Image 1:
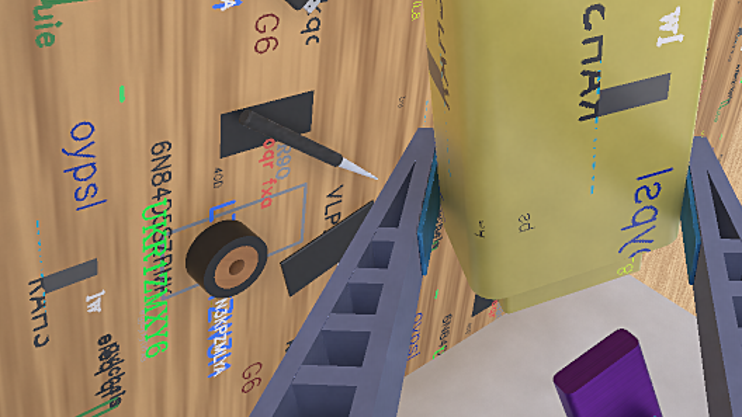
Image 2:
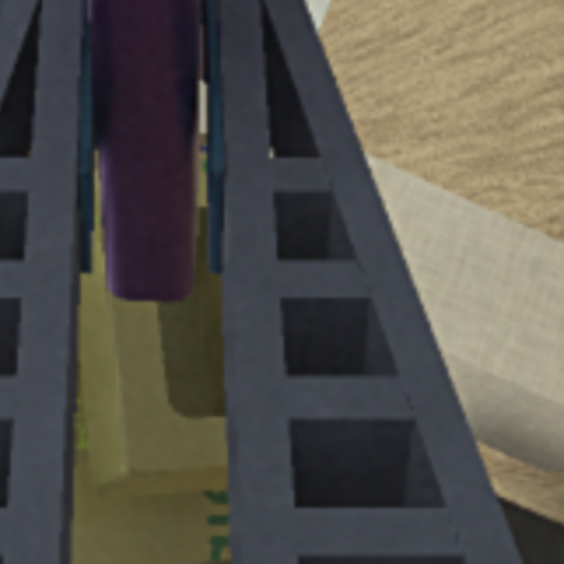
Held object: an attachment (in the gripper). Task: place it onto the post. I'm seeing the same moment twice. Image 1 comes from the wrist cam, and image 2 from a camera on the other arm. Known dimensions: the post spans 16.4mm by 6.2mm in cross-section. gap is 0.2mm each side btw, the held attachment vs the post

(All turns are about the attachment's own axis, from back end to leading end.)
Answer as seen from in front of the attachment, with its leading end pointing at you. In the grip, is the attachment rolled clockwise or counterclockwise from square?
Clockwise
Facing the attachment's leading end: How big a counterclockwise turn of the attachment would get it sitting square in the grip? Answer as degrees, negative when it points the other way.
+25
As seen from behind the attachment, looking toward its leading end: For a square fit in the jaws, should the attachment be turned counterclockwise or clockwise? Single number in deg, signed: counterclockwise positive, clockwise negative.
-25
